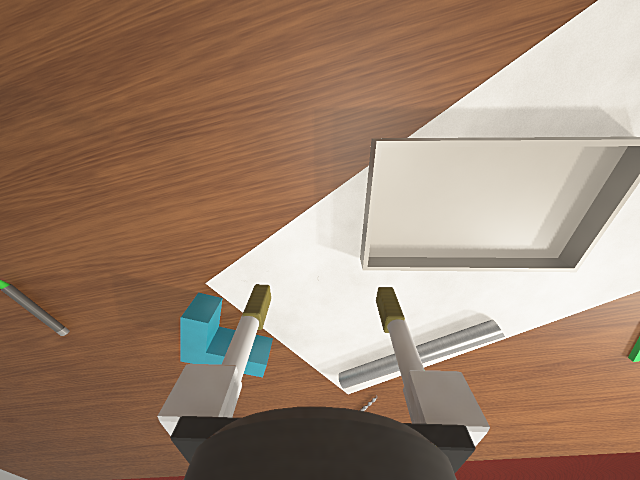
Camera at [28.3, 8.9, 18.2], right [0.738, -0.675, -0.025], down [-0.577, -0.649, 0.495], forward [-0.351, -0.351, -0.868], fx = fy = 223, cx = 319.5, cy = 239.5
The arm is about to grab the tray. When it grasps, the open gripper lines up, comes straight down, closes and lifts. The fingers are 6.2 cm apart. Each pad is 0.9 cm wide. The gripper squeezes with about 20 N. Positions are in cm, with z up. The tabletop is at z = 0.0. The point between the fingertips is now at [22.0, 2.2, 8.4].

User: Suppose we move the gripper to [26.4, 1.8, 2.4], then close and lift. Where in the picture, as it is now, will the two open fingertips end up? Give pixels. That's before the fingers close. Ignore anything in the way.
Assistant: [330, 211] and [412, 212]

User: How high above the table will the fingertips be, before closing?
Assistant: 2.4 cm

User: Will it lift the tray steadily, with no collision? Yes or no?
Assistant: No
